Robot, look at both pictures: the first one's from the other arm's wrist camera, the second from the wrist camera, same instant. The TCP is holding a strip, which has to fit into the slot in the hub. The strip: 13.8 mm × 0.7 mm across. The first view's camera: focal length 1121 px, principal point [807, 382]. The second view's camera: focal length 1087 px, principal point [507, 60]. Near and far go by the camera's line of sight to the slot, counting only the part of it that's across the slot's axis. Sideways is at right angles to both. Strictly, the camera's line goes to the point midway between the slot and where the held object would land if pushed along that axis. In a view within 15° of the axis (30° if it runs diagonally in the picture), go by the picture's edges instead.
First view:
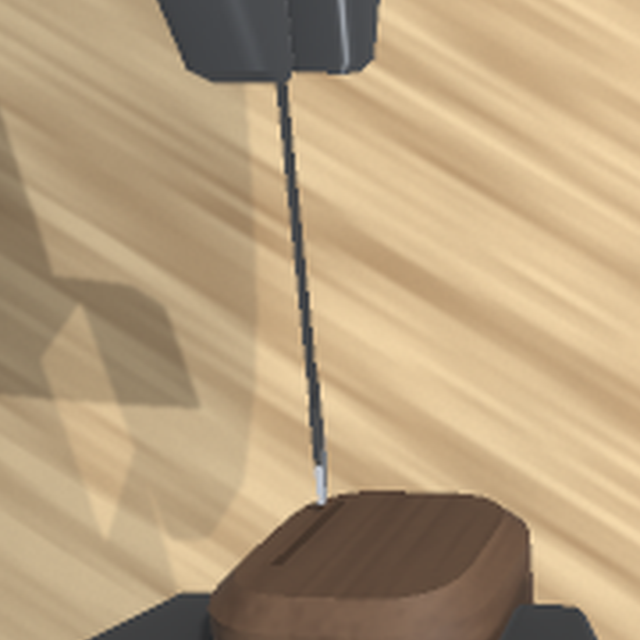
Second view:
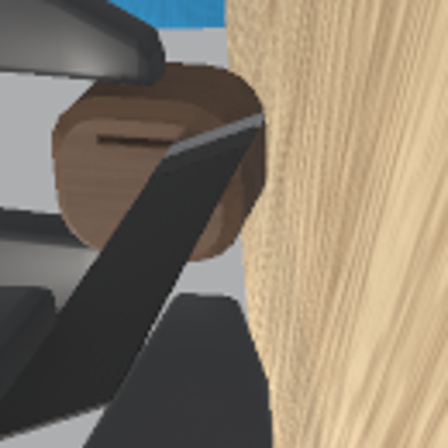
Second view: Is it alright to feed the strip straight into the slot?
Not yet. Turn the strip 24° clockwise, as seen from its tail end. Move the strip 6.3 mm left and 8.2 mm to the far side. Then slide it straight in.
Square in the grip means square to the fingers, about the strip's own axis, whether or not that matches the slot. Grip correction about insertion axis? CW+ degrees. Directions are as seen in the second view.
+22°
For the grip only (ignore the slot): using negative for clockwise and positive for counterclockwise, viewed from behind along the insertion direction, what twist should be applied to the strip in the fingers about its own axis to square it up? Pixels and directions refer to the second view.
-22°
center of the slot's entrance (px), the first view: [309, 529]
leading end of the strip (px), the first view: [322, 480]
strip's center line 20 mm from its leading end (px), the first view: [303, 293]
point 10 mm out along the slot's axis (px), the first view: [296, 433]
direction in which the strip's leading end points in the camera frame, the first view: [-0.02, 0.96, 0.28]
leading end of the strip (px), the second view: [218, 131]
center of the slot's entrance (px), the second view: [149, 143]
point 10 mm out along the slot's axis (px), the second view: [122, 177]
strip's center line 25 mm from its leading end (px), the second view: [161, 224]
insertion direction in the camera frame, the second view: [0.05, -0.37, 0.93]
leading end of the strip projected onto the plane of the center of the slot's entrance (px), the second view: [219, 128]
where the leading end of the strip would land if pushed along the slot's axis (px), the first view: [323, 487]
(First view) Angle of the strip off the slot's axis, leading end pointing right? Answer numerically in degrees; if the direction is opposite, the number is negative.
-1
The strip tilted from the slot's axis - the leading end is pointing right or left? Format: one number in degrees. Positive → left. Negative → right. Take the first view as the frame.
1
